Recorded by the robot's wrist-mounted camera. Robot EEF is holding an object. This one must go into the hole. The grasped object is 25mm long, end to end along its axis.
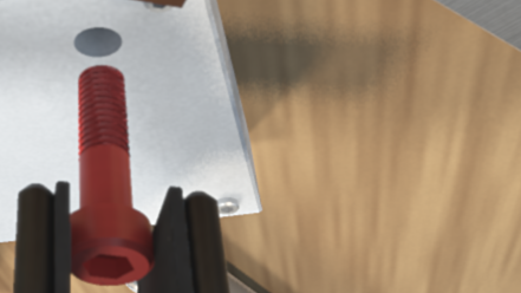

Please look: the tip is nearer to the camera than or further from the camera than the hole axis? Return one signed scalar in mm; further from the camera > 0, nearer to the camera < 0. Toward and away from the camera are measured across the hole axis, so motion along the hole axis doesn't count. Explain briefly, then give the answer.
Tip at (101, 79), hole at (97, 42)
Gap along the axis ≈ 6.5 mm
Pushed straight in, it lands at (99, 39)
Its miss has a component of 3.3 px nearer to the camera
Scale that way ≈ 4.82 px/mm
Offset = 3.3 / 4.82 = 0.7 mm
Final answer: -0.7

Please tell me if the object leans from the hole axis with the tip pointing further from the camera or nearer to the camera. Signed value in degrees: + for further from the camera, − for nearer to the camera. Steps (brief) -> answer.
If it were straight, the object would be seen about 54° from end-on
It's seen about 48° from end-on
Its tail end leans 54 - 48 = 6° nearer to the camera, so its tip points further from the camera
Final answer: 6

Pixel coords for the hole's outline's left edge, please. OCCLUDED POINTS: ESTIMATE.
(73, 43)

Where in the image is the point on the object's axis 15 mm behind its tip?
(105, 180)

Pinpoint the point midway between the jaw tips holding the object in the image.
(106, 231)

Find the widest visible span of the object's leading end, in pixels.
47 px

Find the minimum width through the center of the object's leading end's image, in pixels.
31 px

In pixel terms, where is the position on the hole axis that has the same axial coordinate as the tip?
(99, 82)
